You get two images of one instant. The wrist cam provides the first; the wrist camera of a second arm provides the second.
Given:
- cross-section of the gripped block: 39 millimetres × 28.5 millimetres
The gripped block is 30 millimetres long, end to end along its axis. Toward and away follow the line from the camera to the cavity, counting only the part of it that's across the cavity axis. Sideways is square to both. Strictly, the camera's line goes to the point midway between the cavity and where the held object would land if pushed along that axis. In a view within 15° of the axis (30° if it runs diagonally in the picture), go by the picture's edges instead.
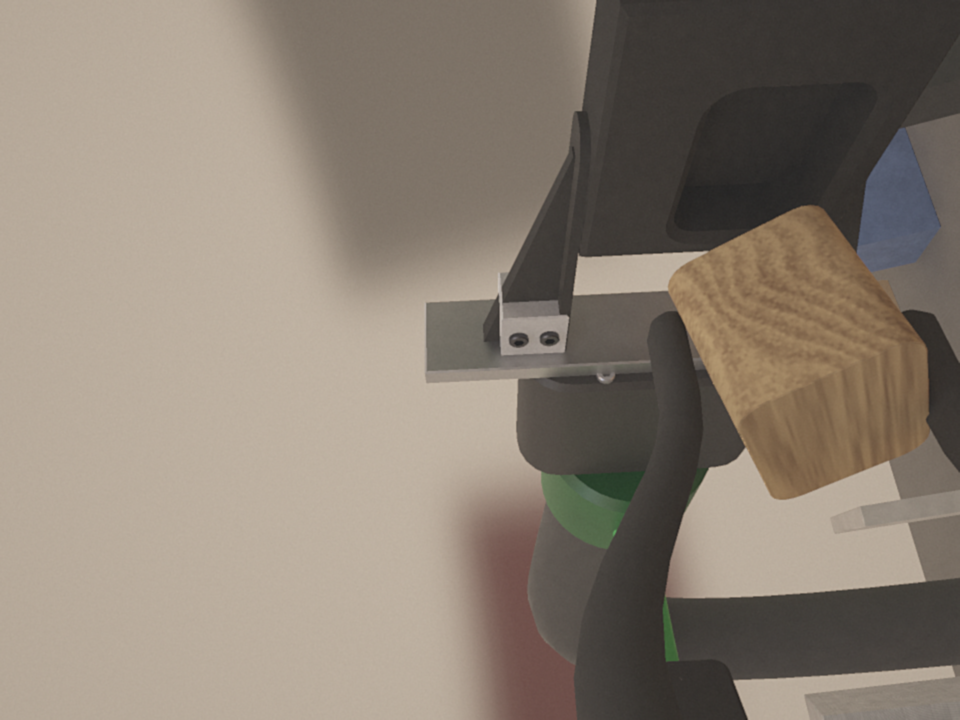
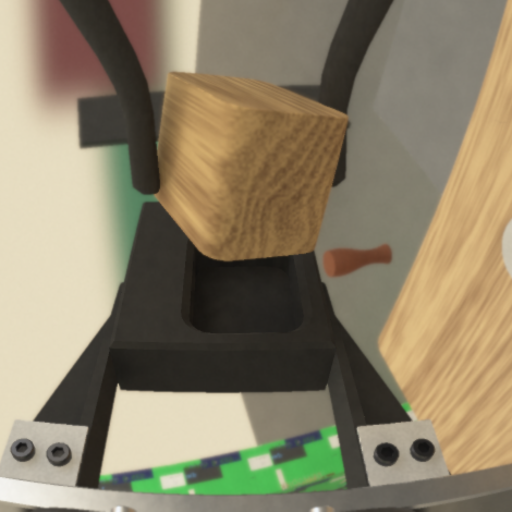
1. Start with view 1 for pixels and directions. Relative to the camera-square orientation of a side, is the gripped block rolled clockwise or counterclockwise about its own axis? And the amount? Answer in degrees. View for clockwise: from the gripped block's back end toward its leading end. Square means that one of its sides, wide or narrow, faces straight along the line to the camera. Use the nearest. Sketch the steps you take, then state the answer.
Across its leading end, its midline runs from (688, 332) to (834, 263)
Square to the camera, that would run from (691, 336) to (833, 258)
So it's rolled about 7° clockwise
=> 7 degrees clockwise
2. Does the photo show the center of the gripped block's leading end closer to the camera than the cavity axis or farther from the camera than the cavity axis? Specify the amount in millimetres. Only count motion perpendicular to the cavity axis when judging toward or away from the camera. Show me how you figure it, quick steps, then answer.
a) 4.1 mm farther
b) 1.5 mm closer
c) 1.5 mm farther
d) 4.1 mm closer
View 1: leading end at (759, 298), cavity at (768, 173)
View 2: leading end at (229, 217), cavity at (245, 274)
Let g be the gap along the axis, d the offset away from view 1's camera, and s the offset to the right in view 1
s ≈ -7.1 mm
In view 1 it looks 21.5 mm out along the axis: 0.8 g + 0.6 d + 0.02 s = 21.5
In view 2 it looks 13.3 mm out along the axis: 0.75 g - 0.58 d + 0.32 s = 13.3
Solving: g = 24.0 mm, d = 4.1 mm
=> a
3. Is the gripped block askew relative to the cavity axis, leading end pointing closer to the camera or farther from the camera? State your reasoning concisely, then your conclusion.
If it were straight, the gripped block would be seen about 61° from end-on
It's seen about 56° from end-on
Its back end leans 61 - 56 = 5° closer to the camera, so its leading end points farther from the camera
=> farther
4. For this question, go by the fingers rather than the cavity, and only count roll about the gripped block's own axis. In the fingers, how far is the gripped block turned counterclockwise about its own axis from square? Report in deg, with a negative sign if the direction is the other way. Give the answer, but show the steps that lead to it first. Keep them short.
Across its leading end, its midline runs from (688, 332) to (834, 263)
Square in the fingers, that would run from (687, 311) to (830, 286)
So it's rolled about 27° counterclockwise
=> 27
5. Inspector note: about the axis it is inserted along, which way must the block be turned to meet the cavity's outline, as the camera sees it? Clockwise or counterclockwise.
clockwise
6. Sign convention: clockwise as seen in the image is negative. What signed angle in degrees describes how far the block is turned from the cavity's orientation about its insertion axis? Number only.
25
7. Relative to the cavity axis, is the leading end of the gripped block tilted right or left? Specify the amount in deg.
13 degrees left
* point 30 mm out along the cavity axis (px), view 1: (805, 306)
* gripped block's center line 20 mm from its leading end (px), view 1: (810, 382)
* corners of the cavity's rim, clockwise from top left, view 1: (717, 97), (892, 89), (807, 233), (670, 240)
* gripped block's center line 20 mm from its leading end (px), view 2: (244, 136)
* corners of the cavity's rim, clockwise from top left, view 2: (194, 231), (290, 231), (307, 326), (187, 327)
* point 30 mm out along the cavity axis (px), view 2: (248, 180)
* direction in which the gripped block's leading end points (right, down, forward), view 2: [-0.16, 0.90, 0.40]
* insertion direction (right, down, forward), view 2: [0.00, 0.82, 0.57]
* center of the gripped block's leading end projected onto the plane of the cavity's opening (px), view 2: (228, 290)
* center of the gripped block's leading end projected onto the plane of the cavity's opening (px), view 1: (734, 197)
